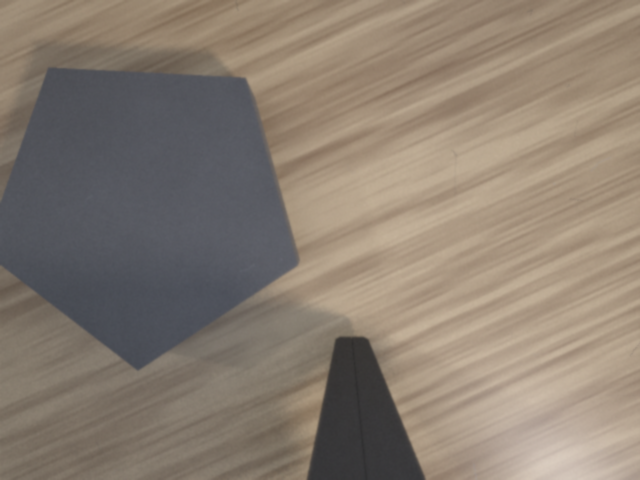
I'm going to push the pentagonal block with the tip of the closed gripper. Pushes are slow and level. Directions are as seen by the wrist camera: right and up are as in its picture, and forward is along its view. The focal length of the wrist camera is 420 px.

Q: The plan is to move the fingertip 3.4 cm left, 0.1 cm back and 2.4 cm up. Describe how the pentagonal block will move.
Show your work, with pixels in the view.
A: The push goes from (351, 340) to (219, 248).
In the view, it goes mostly left.
The center of mass is at (155, 209). Projected to the push's height, it's at (160, 209).
The push's line passes through the center of mass.
Pushing left, through the center of mass, slides it with almost no turn.
Answer: It slides along with almost no turn.
